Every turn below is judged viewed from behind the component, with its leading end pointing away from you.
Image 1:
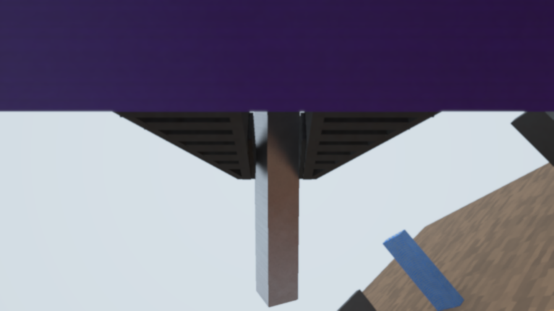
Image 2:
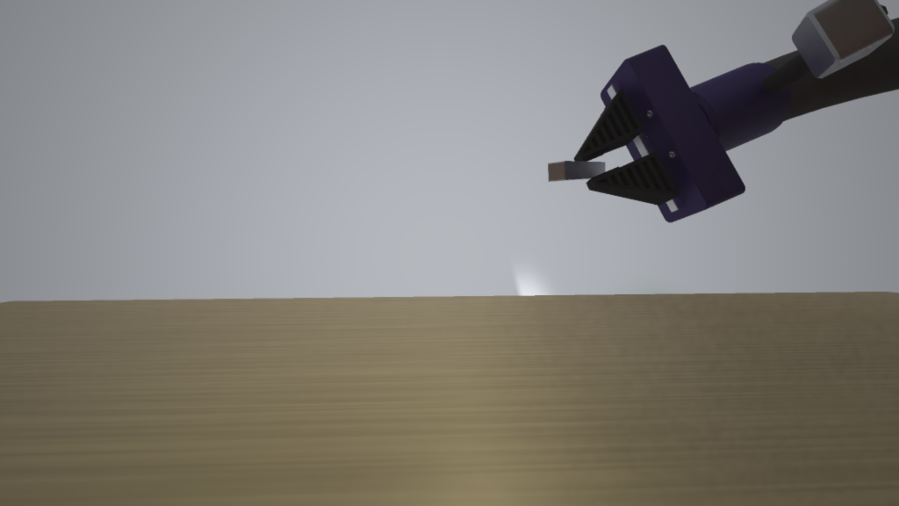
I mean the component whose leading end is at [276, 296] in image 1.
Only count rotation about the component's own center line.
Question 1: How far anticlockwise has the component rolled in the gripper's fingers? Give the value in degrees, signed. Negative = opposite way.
24.7
